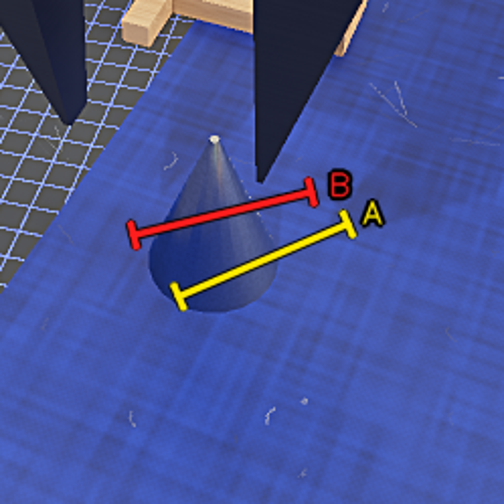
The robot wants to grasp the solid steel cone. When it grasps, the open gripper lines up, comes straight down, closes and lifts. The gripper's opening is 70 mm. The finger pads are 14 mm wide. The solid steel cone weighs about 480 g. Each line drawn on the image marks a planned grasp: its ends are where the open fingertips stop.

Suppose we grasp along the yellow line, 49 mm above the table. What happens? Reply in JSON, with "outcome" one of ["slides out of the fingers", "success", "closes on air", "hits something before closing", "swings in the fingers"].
{"outcome": "closes on air"}
